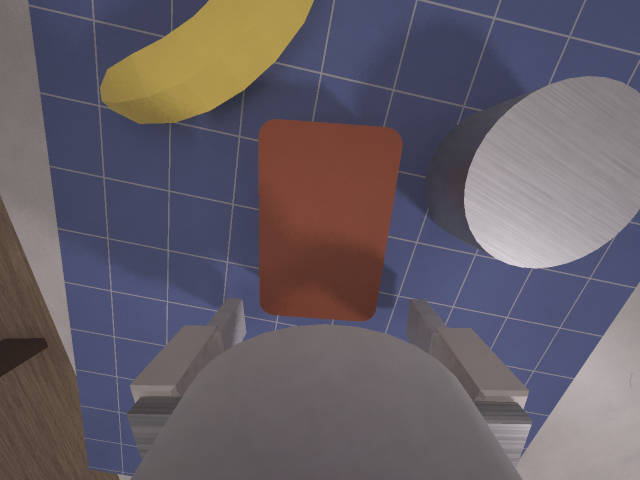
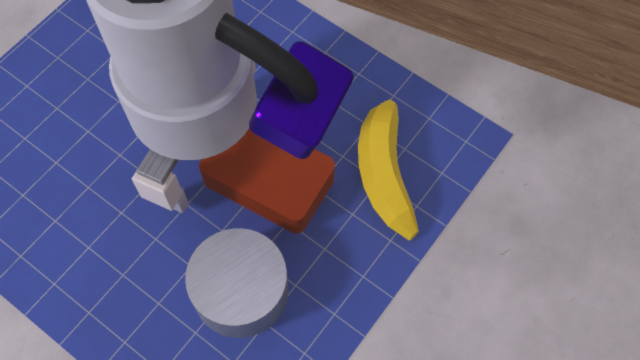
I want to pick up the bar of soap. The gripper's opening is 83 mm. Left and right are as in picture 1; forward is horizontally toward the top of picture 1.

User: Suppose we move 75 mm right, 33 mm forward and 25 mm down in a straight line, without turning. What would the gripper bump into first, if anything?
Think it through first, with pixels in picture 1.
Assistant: Path of the gripper's tip: (325, 316) to (458, 241)
Height above the table: 11 mm to -14 mm
After 15 mm, a finger hits the bar of soap at (260, 304).
Answer: The bar of soap
